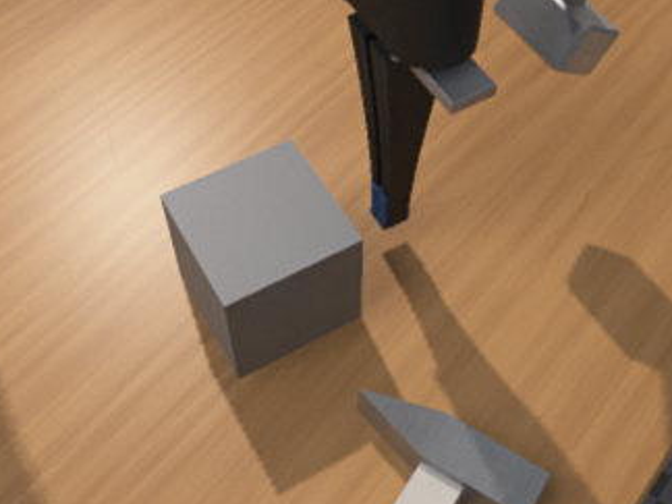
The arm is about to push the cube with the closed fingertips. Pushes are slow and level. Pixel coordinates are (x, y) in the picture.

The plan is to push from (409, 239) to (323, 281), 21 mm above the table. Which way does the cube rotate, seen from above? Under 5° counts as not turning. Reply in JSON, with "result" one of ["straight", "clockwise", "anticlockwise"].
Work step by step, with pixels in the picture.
In the picture, it goes mostly left.
The center of mass is at (265, 258). Projected to the push's height, it's at (266, 269).
The push's line passes below the center of mass.
Pushing left, below the center of mass, turns it clockwise.
Answer: {"result": "clockwise"}
